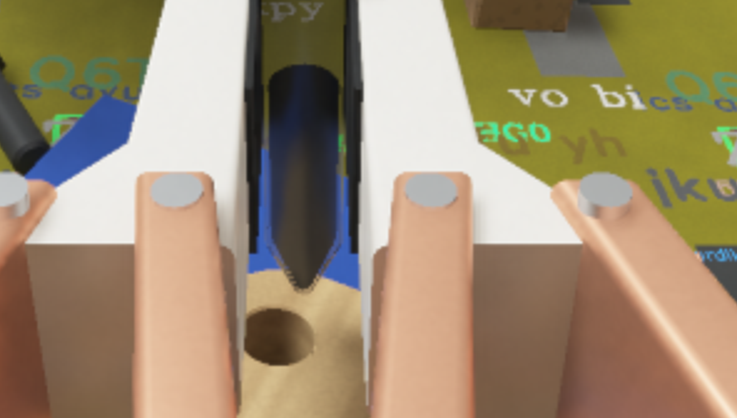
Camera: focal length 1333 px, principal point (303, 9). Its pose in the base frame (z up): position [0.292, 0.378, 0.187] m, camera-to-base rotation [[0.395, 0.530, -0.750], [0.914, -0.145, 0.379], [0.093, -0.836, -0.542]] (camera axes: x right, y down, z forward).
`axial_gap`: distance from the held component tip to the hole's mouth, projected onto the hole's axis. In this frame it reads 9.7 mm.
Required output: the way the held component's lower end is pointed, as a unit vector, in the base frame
[0.03, 0.09, -1.00]
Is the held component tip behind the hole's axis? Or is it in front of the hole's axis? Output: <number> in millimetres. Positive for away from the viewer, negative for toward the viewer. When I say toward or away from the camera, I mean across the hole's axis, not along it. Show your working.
Lower end at (303, 287), hole at (277, 334)
Gap along the axis ≈ 9.7 mm
Pushed straight in, it lands at (297, 337)
Its miss has a component of 0.5 px toward the viewer
Scale that way ≈ 5.35 px/mm
Offset = 0.5 / 5.35 = 0.1 mm
So: -0.1
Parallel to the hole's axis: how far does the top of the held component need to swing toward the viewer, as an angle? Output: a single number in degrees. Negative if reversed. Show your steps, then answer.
Lower end at (303, 287)
30 mm back along its center line: (303, 112)
If it were straight, that would be at (326, 112)
The difference has a component of 2.0 px toward the viewer
At about 4.9 px/mm, that's 2.0 / 4.9 = 0.4 mm
Its top leans asin(0.4 / 30) = 1° that way, so its lower end points away from the viewer
So: -1
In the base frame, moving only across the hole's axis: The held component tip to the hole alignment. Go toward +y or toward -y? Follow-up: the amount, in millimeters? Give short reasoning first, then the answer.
Move to the right ≈ -2.8 mm, along [0.47, 0.88, 0.00]
Move away from the viewer ≈ 0.1 mm, along [-0.88, 0.47, 0.00]
y: -2.8 × 0.88 + 0.1 × 0.47 = -2.4 mm
So: 2.4 mm -y
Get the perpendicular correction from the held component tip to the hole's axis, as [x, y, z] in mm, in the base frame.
[-1.4, -2.4, 0.0]
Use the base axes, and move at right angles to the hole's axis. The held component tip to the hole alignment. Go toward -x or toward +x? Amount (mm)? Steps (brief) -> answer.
Move to the right ≈ -2.8 mm, along [0.47, 0.88, 0.00]
Move away from the viewer ≈ 0.1 mm, along [-0.88, 0.47, 0.00]
x: -2.8 × 0.47 + 0.1 × -0.88 = -1.4 mm
So: 1.4 mm -x
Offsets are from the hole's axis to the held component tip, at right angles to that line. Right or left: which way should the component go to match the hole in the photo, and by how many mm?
Left, 2.8 mm
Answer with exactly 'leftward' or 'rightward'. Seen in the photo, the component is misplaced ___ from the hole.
rightward
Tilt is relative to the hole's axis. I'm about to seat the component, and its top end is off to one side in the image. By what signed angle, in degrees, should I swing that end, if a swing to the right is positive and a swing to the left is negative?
5°
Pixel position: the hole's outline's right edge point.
(315, 339)
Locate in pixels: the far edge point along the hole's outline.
(281, 307)
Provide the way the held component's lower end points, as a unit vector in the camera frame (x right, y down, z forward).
[0.00, 0.84, 0.55]
